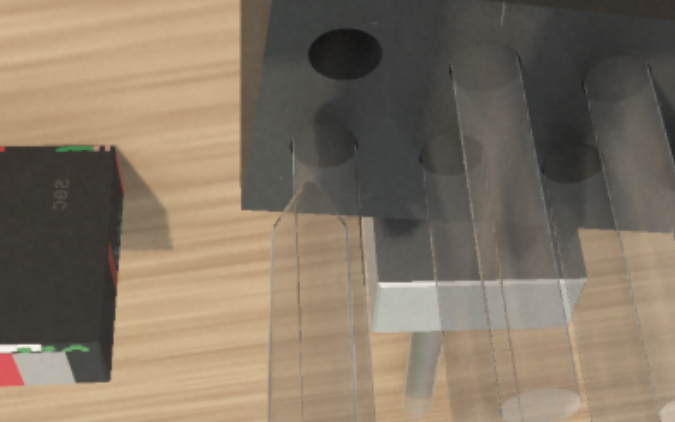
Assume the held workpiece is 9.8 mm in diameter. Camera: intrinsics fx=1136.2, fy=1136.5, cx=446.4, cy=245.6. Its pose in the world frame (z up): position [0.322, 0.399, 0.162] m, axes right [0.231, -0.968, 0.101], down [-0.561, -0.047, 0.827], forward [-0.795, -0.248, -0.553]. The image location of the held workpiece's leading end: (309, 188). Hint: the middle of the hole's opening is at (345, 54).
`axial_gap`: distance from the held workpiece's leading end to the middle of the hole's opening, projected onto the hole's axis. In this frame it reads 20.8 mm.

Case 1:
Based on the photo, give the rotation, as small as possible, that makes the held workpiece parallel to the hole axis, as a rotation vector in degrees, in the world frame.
[3, -11, 0]
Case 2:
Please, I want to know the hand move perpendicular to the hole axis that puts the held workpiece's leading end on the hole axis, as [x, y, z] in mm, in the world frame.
[4.1, -5.2, 0.0]
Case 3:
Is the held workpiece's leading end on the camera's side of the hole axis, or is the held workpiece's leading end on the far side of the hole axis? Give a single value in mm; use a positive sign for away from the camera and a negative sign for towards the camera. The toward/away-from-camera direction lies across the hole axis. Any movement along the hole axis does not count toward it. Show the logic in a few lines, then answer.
Tip at (309, 188), hole at (345, 54)
Gap along the axis ≈ 20.8 mm
Pushed straight in, it lands at (304, 71)
Its miss has a component of 15.2 px away from the camera
Scale that way ≈ 4.91 px/mm
Offset = 15.2 / 4.91 = 3.1 mm
So: +3.1
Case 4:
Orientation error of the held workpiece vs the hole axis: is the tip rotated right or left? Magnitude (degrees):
right, 1°
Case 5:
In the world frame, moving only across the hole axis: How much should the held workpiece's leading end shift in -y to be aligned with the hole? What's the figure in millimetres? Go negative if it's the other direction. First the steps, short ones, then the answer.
Move right ≈ 5.9 mm, along [0.18, -0.98, 0.00]
Move away from the camera ≈ -3.1 mm, along [-0.98, -0.18, 0.00]
y: 5.9 × -0.98 + -3.1 × -0.18 = -5.2 mm
So: +5.2
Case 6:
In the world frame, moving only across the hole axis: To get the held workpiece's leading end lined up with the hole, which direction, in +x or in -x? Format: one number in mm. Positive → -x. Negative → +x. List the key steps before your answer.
Move right ≈ 5.9 mm, along [0.18, -0.98, 0.00]
Move away from the camera ≈ -3.1 mm, along [-0.98, -0.18, 0.00]
x: 5.9 × 0.18 + -3.1 × -0.98 = 4.1 mm
So: -4.1
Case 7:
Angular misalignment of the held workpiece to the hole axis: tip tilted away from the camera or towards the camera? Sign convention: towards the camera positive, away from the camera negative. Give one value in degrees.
-11
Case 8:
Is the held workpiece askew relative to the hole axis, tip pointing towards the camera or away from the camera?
away
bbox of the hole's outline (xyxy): [308, 28, 382, 80]
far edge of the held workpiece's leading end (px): (310, 195)
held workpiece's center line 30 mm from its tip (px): (311, 366)
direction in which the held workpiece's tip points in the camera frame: [-0.09, -0.71, 0.70]
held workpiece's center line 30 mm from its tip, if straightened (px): (318, 392)
